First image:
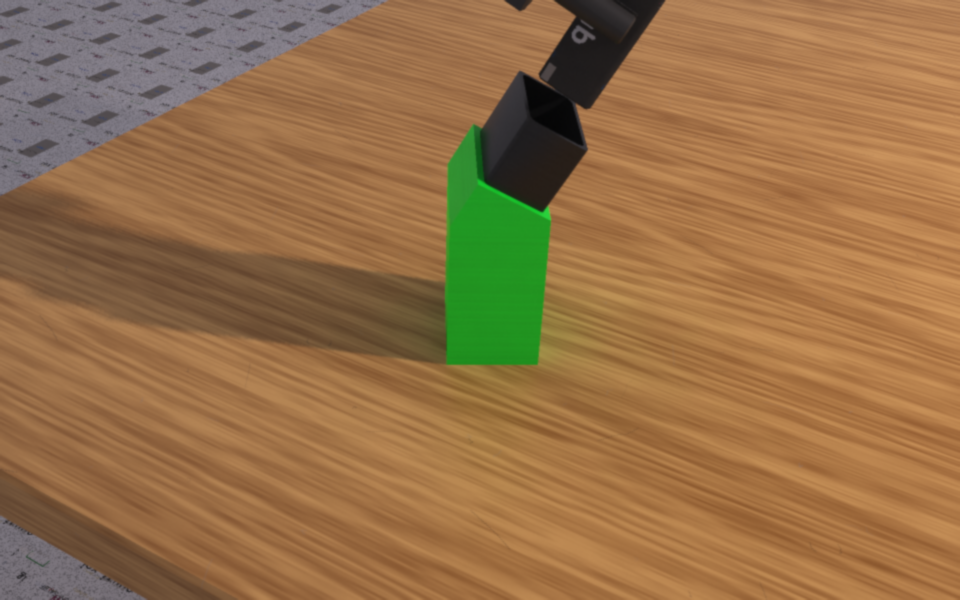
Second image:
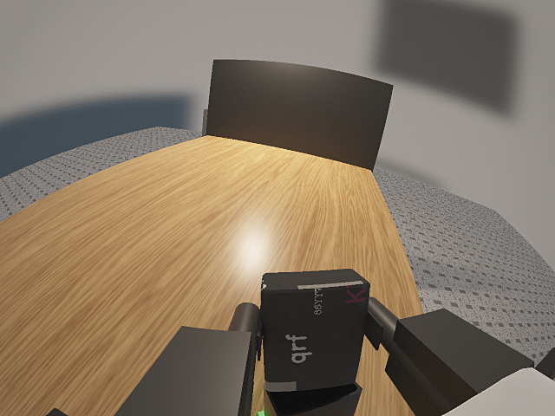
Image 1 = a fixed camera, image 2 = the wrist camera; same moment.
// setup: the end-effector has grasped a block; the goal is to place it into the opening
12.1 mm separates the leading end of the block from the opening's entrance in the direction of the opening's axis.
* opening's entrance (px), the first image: (552, 109)
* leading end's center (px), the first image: (569, 81)
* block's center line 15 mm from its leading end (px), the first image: (590, 49)
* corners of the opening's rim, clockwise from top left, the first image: (522, 72), (571, 100), (584, 148), (530, 119)
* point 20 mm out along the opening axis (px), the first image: (580, 67)
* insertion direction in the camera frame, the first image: [-0.51, 0.71, 0.48]
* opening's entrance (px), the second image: (312, 389)
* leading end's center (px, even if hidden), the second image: (308, 374)
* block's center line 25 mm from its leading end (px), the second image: (311, 336)
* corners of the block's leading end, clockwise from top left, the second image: (267, 363), (342, 357), (354, 383), (267, 391)
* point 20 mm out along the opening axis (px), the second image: (316, 362)
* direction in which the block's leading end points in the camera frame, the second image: [0.02, 1.00, 0.00]
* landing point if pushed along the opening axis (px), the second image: (307, 390)
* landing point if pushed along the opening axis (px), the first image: (552, 106)
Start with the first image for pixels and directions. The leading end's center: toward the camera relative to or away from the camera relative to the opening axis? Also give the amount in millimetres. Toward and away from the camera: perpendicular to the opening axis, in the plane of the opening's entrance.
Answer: 3.1 mm away
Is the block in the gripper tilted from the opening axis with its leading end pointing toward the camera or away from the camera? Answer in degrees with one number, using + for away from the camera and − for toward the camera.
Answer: -1.2
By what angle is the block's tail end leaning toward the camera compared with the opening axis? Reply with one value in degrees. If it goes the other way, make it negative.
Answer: -1.2
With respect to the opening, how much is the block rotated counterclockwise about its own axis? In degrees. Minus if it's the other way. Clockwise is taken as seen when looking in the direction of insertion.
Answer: -17.1
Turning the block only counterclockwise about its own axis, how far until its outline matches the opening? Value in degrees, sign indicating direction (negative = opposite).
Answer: 17.1
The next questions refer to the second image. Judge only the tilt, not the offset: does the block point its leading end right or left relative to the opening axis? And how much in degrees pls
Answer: 1.2 degrees right
